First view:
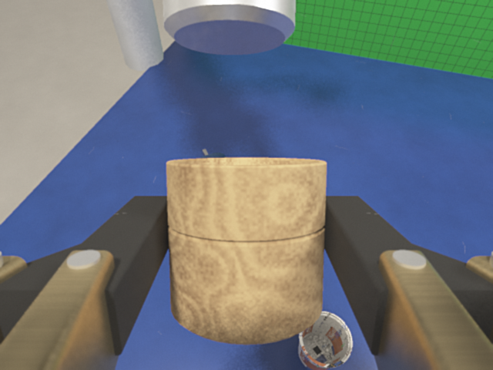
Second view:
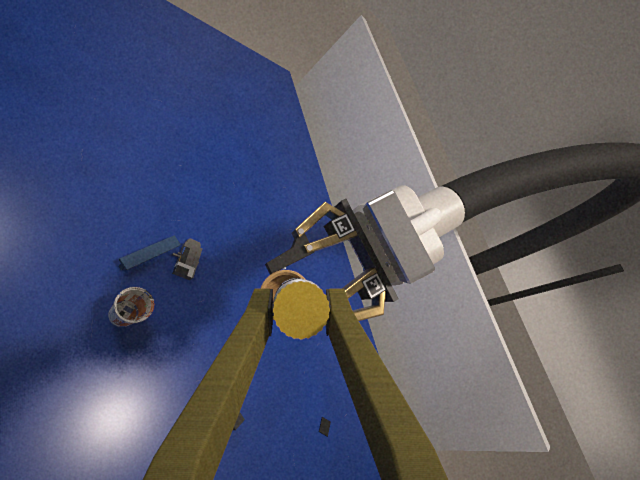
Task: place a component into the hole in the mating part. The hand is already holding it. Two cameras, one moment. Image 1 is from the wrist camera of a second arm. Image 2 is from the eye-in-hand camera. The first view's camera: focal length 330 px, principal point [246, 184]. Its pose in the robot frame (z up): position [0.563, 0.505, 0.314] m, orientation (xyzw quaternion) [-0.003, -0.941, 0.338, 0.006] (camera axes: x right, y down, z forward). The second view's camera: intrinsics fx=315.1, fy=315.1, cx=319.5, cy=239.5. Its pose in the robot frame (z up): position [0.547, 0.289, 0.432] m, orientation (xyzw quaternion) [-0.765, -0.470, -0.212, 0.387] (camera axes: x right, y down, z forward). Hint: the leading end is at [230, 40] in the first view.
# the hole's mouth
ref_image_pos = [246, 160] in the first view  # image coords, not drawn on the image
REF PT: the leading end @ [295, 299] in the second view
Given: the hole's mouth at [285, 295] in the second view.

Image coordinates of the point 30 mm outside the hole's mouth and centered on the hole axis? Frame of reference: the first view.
[246, 32]

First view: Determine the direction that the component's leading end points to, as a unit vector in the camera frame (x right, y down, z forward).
[0.00, 0.99, 0.12]

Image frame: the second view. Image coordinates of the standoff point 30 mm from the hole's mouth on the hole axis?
[285, 299]

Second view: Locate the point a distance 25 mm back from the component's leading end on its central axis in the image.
[297, 302]

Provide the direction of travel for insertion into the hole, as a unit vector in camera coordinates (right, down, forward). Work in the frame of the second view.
[-0.12, 0.11, 0.99]

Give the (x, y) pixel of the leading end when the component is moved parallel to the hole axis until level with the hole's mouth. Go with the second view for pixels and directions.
[294, 296]

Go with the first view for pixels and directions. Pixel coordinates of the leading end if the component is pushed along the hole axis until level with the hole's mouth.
[230, 161]

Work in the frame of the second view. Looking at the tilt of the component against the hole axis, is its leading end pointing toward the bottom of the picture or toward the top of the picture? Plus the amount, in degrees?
0.0°
